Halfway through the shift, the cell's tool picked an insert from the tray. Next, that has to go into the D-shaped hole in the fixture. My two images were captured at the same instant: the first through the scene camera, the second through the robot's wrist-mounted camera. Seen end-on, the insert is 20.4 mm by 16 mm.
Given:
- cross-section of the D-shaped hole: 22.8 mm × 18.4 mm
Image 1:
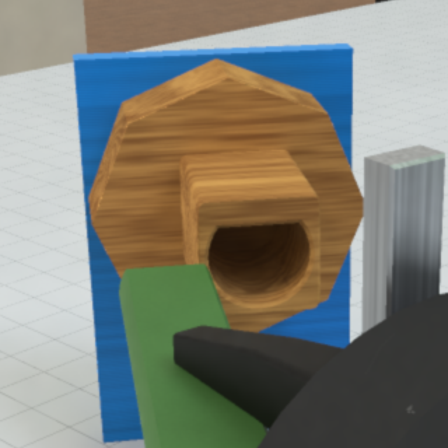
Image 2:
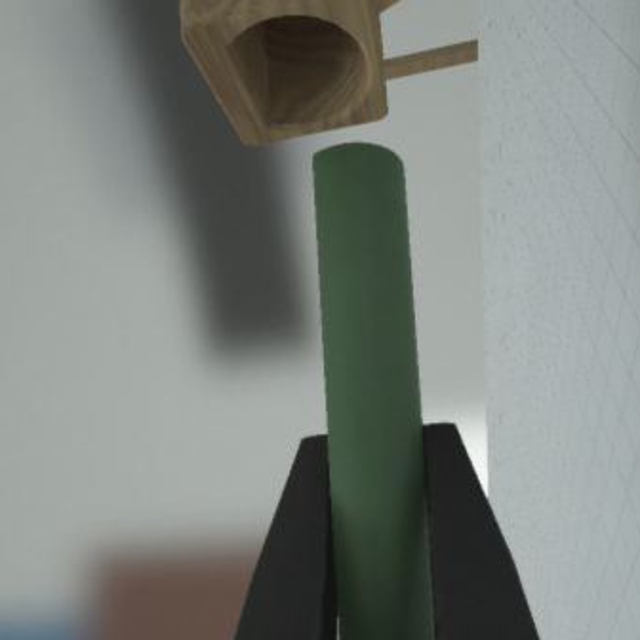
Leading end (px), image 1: (166, 291)
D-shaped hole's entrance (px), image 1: (260, 256)
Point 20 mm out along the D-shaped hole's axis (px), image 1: (275, 289)
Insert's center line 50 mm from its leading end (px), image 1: (192, 387)
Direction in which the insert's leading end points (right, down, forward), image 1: [-0.19, -0.39, 0.90]
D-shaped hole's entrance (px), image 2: (295, 81)
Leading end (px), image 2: (351, 175)
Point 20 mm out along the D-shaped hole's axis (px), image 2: (304, 201)
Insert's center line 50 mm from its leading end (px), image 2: (367, 432)
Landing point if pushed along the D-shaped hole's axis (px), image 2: (350, 154)
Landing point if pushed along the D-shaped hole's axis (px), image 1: (165, 284)

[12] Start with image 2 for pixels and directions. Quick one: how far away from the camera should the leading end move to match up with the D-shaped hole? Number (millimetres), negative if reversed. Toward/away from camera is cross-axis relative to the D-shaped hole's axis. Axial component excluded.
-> -20.0

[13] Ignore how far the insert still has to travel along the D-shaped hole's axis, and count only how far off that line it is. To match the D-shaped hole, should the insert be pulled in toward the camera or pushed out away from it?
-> Pulled in

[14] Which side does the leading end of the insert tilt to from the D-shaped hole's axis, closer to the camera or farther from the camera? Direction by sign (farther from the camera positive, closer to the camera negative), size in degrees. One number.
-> 0

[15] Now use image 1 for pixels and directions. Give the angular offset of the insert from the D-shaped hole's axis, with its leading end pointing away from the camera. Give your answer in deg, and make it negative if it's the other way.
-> 1

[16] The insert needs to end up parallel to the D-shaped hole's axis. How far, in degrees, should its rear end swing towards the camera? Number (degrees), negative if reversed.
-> -1

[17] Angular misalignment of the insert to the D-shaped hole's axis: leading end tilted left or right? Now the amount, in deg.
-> 0°
